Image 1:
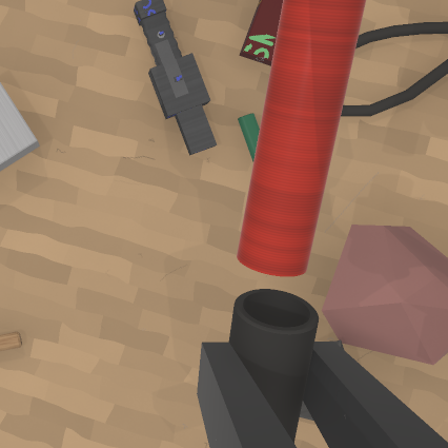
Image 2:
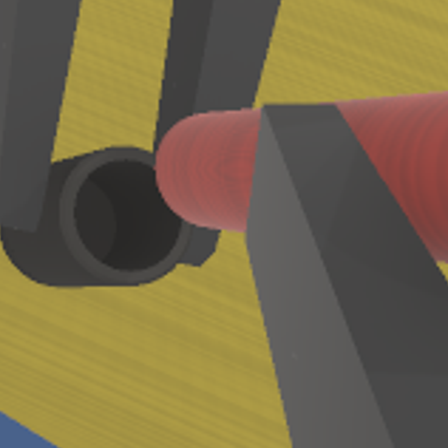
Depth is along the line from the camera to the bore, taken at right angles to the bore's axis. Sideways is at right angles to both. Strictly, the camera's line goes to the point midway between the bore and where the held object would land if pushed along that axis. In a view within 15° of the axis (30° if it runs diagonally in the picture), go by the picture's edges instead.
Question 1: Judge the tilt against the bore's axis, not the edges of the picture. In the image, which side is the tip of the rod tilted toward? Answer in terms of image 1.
Left
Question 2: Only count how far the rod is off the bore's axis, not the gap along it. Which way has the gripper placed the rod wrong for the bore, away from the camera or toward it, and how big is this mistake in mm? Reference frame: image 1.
Toward the camera, 5 mm.
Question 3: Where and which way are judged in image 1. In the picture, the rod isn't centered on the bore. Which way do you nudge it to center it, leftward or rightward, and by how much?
Rightward, 2 mm
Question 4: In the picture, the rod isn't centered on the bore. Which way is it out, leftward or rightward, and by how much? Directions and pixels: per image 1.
Leftward, 2 mm
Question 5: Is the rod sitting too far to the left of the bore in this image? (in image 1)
Yes
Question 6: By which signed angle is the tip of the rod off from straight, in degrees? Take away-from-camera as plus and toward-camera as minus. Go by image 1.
-6°
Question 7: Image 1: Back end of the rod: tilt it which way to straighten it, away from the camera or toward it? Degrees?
Toward the camera, 6°
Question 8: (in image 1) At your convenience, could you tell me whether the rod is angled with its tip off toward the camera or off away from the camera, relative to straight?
Toward
